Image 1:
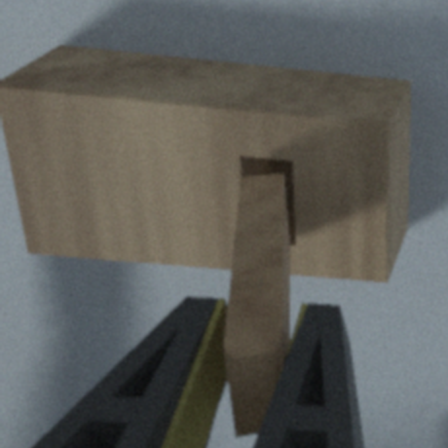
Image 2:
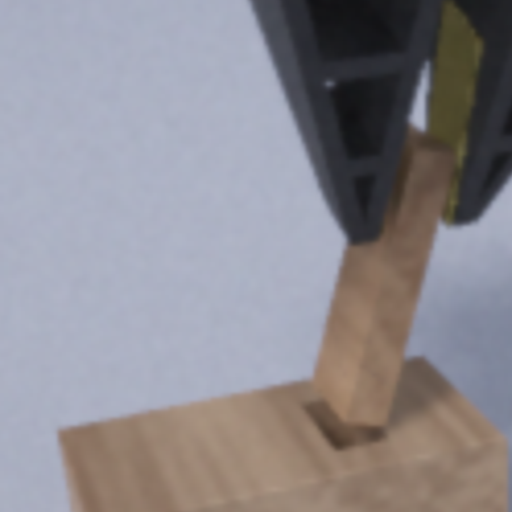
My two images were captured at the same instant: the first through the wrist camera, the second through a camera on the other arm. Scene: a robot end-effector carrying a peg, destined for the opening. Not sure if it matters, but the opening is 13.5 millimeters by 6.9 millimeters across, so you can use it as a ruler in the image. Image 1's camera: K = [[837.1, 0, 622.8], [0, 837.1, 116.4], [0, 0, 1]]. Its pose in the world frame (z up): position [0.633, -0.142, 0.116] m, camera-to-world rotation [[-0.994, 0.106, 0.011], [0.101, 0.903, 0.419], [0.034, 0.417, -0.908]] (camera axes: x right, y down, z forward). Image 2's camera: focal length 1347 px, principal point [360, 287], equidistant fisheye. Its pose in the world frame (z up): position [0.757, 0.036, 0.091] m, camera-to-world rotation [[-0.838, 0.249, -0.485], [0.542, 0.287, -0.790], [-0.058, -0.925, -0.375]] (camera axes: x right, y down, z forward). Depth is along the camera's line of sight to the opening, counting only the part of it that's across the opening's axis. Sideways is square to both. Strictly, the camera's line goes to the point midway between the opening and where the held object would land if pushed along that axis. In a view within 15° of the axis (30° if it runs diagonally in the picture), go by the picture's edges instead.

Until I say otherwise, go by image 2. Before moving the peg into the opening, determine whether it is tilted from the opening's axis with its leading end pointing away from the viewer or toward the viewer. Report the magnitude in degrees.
toward, 5°
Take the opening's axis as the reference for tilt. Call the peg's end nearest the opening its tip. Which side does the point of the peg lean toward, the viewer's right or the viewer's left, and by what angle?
The viewer's left, 17°
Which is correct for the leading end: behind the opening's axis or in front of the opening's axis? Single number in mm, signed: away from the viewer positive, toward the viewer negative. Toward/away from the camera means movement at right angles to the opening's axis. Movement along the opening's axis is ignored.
-0.2
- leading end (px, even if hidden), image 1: [266, 210]
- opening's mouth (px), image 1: [268, 201]
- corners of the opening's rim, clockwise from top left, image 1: [239, 155], [292, 160], [296, 245], [245, 241]
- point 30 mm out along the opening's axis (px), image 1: [167, 348]
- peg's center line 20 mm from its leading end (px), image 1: [261, 302]
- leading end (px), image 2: [345, 409]
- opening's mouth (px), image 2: [343, 421]
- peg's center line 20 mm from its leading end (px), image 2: [385, 254]
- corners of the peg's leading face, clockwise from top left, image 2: [317, 390], [344, 392], [375, 428], [347, 426]
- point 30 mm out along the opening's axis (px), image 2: [327, 186]
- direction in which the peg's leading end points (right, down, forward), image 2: [-0.23, 0.93, 0.27]
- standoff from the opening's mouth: 1.8 mm
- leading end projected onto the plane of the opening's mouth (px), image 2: [346, 421]
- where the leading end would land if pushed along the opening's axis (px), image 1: [270, 204]
